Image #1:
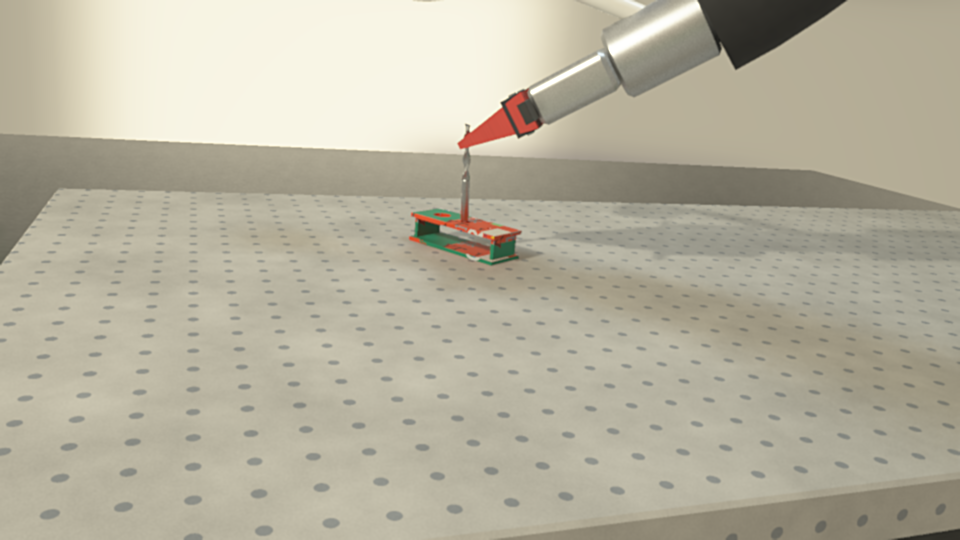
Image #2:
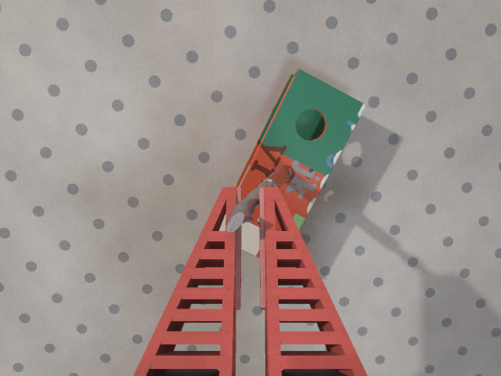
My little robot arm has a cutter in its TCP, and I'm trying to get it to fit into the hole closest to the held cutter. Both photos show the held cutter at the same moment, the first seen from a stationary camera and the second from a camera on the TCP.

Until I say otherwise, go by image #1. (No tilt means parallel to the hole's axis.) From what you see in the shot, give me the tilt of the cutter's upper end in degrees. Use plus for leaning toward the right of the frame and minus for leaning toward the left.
-3°
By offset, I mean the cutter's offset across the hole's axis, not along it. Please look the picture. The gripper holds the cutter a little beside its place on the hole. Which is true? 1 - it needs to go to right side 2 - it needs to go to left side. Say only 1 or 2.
1
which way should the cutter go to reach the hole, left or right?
right
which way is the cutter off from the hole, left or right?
left
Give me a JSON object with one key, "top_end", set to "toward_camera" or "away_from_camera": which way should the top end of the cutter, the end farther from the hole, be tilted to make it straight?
{"top_end": "away_from_camera"}
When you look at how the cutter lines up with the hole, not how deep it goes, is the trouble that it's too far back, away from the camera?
No
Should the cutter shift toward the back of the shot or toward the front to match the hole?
Toward the back
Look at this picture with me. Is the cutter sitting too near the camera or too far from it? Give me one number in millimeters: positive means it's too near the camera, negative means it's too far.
+1 mm
